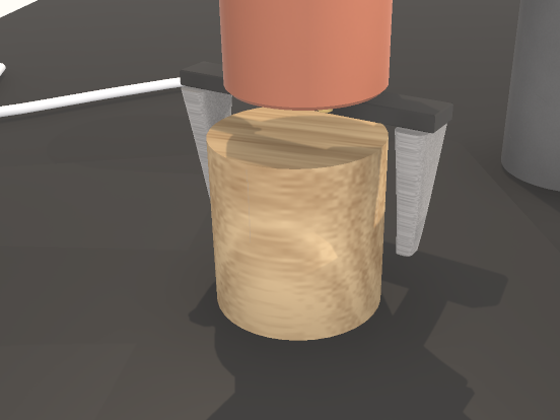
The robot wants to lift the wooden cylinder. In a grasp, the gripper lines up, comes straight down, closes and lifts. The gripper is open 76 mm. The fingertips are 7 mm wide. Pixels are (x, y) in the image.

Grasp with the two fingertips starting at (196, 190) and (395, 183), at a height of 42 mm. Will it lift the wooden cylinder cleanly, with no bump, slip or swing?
Yes
